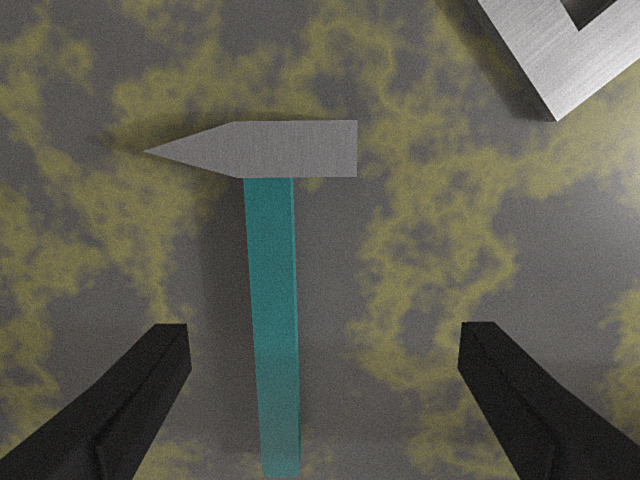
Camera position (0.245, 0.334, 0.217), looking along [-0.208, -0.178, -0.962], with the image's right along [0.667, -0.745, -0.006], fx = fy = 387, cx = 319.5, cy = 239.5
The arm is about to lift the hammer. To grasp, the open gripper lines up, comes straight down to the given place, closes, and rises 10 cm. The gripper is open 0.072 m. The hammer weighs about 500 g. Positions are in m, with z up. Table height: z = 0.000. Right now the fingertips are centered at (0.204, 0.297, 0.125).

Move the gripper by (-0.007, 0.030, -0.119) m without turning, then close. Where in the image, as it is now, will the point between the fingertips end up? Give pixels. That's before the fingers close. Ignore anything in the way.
(273, 206)

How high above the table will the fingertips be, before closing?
0.006 m

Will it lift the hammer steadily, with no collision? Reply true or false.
true
